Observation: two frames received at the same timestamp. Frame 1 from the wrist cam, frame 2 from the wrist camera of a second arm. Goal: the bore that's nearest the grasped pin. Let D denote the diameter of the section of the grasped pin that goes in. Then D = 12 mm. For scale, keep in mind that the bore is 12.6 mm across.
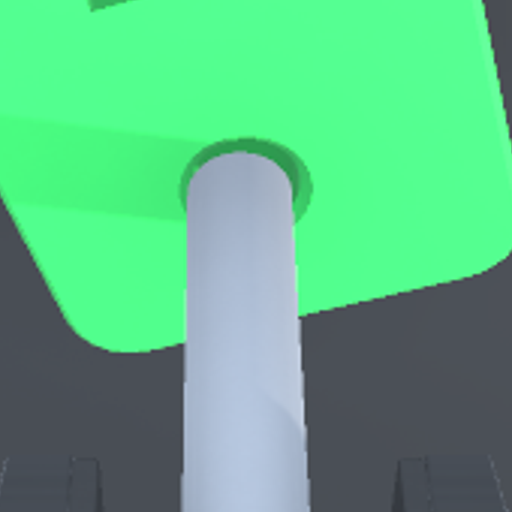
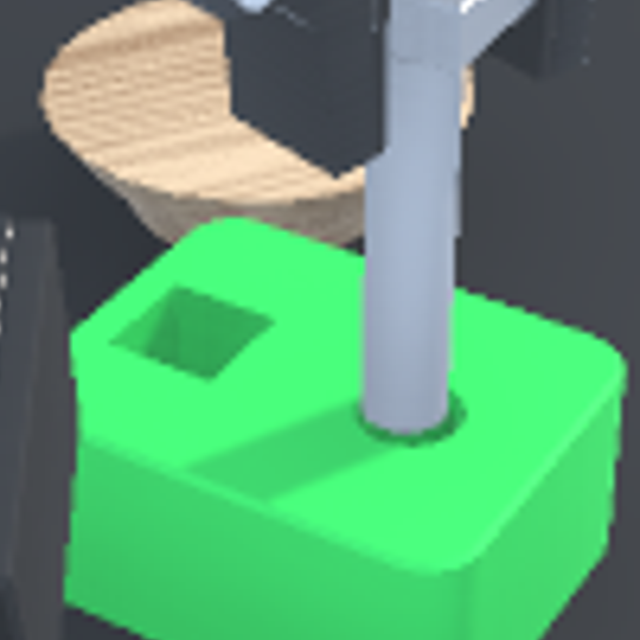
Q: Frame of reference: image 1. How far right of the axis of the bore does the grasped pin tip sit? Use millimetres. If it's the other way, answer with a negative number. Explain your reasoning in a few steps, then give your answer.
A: Leading end at (239,189), bore at (245,191)
Gap along the axis ≈ 0.1 mm
Pushed straight in, it lands at (239,188)
Its miss has a component of 6.4 px left
Scale that way ≈ 8.69 px/mm
Offset = 6.4 / 8.69 = 0.7 mm
So: -0.7
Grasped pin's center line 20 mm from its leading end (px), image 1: (241,307)
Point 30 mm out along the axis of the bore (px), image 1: (250,375)
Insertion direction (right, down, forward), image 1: [0.00, -0.75, 0.66]
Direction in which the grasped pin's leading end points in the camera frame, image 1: [0.00, -0.75, 0.66]
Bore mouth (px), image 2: (409,411)
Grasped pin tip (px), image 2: (404,411)
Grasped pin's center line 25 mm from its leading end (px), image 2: (409,260)
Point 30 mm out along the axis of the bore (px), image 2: (416,228)
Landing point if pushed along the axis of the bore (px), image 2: (404,412)
